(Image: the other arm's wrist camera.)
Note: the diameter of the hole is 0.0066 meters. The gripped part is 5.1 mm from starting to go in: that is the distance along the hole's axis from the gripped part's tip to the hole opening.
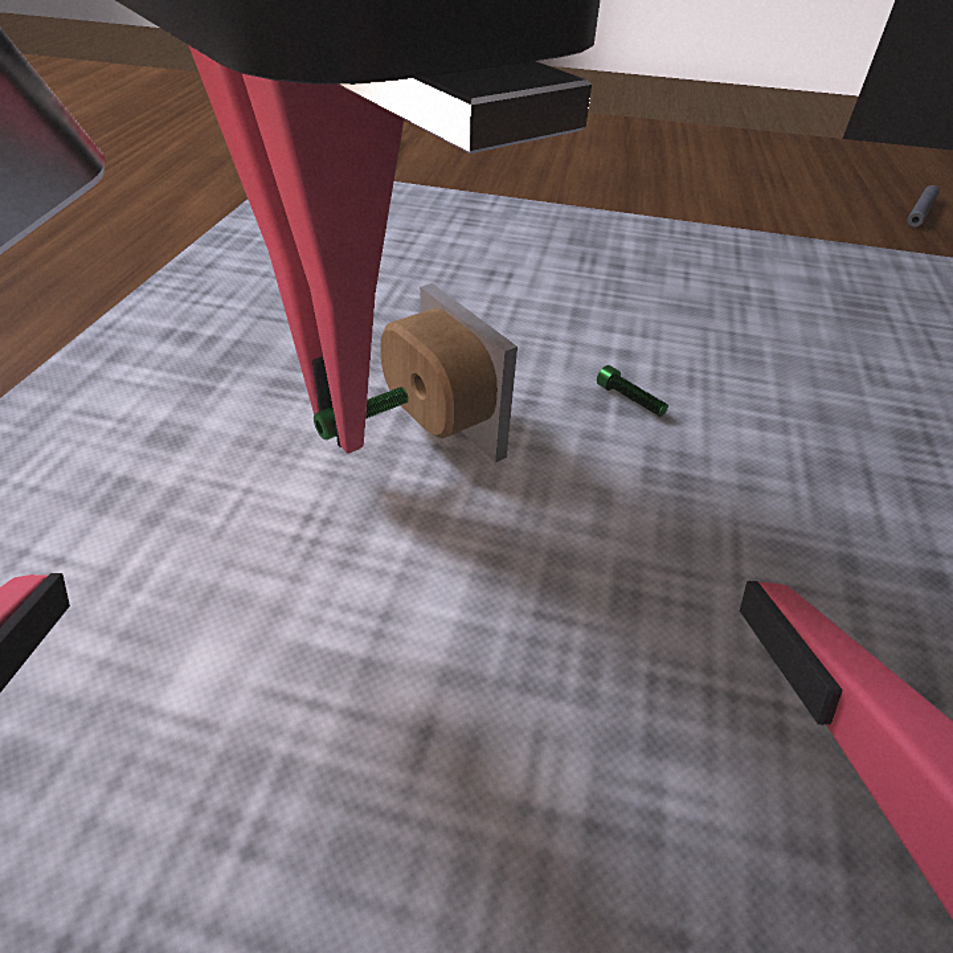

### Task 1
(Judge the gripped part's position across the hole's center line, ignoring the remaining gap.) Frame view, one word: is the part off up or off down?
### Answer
down

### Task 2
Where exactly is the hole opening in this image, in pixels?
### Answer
(418, 386)

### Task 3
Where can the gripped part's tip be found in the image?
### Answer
(404, 394)

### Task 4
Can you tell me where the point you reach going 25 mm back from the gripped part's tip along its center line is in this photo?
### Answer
(323, 425)

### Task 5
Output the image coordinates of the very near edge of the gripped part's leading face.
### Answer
(407, 393)

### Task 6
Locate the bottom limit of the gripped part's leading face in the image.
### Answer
(407, 402)

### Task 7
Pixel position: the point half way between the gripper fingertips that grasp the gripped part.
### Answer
(338, 434)

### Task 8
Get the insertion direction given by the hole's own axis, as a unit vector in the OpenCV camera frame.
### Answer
[0.80, -0.38, 0.46]

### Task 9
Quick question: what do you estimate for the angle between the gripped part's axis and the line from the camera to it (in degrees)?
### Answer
66 deg

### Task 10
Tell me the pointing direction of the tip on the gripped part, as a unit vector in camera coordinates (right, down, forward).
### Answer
[0.80, -0.38, 0.46]

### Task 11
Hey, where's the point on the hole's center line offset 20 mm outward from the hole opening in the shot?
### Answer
(356, 410)

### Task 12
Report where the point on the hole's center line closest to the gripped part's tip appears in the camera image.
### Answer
(403, 392)

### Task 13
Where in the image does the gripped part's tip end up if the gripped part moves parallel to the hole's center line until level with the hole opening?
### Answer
(419, 388)

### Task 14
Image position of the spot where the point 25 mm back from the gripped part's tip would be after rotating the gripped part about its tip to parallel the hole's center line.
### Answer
(323, 425)
